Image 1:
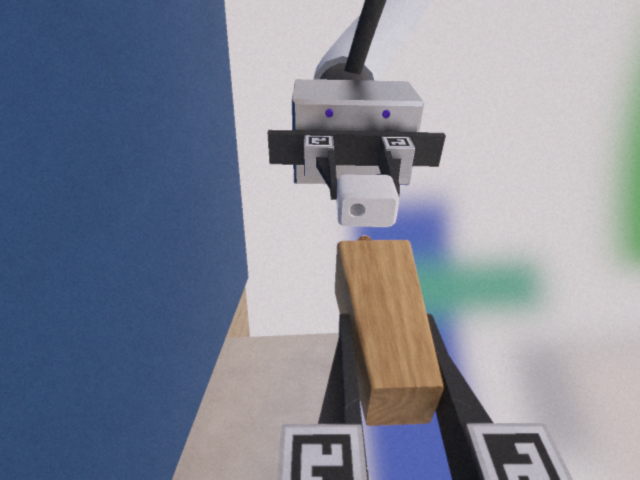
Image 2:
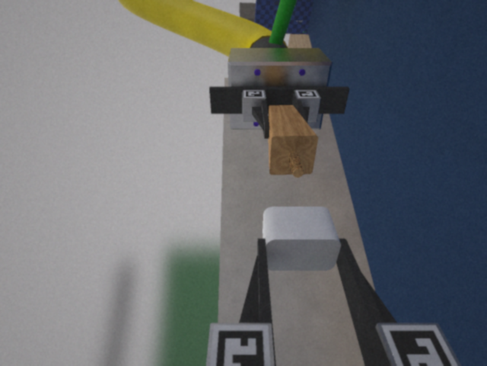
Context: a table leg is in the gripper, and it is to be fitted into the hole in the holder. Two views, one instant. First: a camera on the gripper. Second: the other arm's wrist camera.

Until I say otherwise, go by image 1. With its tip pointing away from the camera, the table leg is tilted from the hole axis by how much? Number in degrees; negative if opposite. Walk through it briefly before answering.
Tip at (364, 241)
50 mm back along its center line: (387, 342)
If it were straight, that would be at (381, 343)
The difference has a component of 0.2 px closer to the camera
At about 2.13 px/mm, that's 0.2 / 2.13 = 0.1 mm
Its back end leans asin(0.1 / 50) = 0° that way
Final answer: 0
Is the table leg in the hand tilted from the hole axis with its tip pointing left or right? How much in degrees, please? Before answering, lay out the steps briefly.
Tip at (364, 241)
50 mm back along its center line: (387, 342)
If it were straight, that would be at (381, 343)
The difference has a component of 6.2 px right
At about 3.43 px/mm, that's 6.2 / 3.43 = 1.8 mm
Its back end leans asin(1.8 / 50) = 2° that way, so its tip points left
Final answer: 2° left
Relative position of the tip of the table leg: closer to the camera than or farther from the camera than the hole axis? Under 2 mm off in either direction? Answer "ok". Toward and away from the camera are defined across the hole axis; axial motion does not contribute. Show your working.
Image 1: tip at (364, 241), hole at (357, 210)
Image 2: tip at (298, 173), hole at (307, 218)
Let g be the gap along the axis, d the offset away from image 1's camera, and s the offset to the right in image 1
s ≈ 0.8 mm
In image 1 it looks 12.6 mm out along the axis: 0.54 g + 0.84 d = 12.6
In image 2 it looks 23.5 mm out along the axis: 0.71 g - 0.62 d + 0.35 s = 23.5
Solving: g = 29.3 mm, d = -3.9 mm
Final answer: Closer
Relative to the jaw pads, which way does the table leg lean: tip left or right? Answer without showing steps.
Left
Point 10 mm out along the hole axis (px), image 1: (358, 222)
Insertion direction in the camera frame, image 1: [-0.02, -0.60, 0.80]
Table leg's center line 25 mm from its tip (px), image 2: (290, 148)
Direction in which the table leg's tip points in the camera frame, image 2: [0.03, 0.60, -0.80]
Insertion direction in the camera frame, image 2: [0.00, 0.59, -0.81]
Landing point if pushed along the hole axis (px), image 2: (308, 211)
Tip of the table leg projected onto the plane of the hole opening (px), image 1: (357, 202)
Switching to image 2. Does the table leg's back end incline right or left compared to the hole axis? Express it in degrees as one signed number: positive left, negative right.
2
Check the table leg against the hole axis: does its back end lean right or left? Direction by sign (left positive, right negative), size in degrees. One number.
2
